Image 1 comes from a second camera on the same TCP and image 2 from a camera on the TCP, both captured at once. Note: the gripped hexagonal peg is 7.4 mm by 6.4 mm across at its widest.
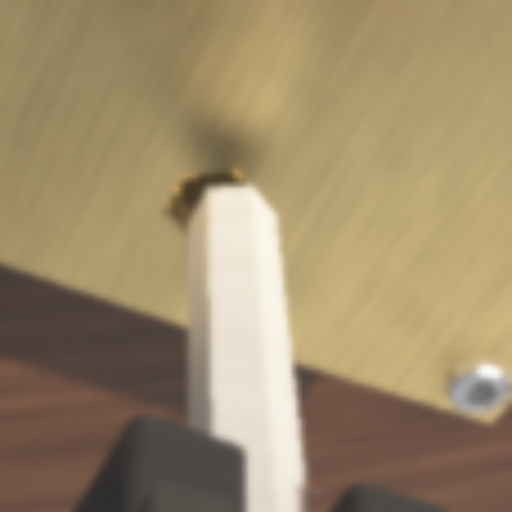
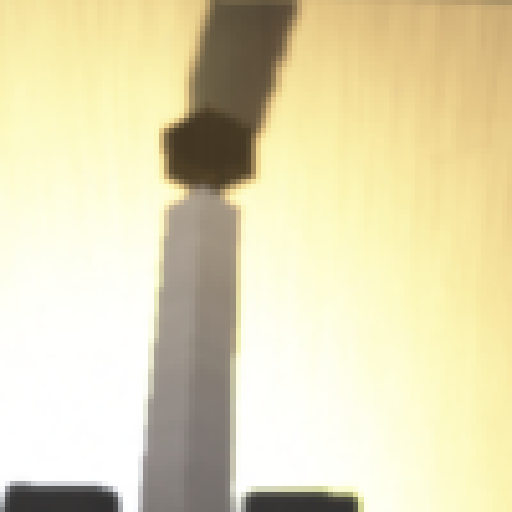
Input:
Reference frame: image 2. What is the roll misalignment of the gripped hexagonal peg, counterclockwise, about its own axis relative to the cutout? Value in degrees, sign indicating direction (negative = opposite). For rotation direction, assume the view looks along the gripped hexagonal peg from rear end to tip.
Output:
-1

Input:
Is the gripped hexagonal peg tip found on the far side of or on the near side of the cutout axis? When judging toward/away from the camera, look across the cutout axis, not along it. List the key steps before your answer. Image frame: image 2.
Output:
Image 2: tip at (203, 220), cutout at (209, 156)
Image 1: tip at (232, 216), cutout at (213, 209)
Let g be the gap along the axis, d the offset away from image 2's camera, and s the offset to the right in image 2
s ≈ 0.2 mm
In image 2 it looks 5.3 mm out along the axis: 0.47 g + 0.88 d = 5.3
In image 1 it looks 0.6 mm out along the axis: 0.6 g - 0.68 d - 0.42 s = 0.6
Solving: g = 5.0 mm, d = 3.4 mm
So: Far side

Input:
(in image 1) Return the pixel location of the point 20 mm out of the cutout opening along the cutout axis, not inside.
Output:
(213, 360)

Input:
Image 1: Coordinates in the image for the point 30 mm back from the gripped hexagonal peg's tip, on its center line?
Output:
(244, 445)

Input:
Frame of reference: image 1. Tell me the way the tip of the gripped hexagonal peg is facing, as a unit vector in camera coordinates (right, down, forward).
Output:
[-0.01, -0.45, 0.89]

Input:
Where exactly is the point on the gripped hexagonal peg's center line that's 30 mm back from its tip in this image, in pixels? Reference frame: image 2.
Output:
(187, 493)

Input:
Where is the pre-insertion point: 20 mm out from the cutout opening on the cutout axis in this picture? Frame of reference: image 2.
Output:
(190, 287)

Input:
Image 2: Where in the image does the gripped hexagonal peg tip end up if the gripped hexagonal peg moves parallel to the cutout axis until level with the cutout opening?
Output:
(207, 190)

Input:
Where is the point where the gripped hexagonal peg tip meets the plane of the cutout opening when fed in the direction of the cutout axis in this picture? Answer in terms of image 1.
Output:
(231, 183)

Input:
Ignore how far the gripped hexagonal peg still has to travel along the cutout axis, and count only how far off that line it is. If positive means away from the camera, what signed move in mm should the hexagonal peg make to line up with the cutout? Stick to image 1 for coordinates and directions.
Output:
+2.9 mm
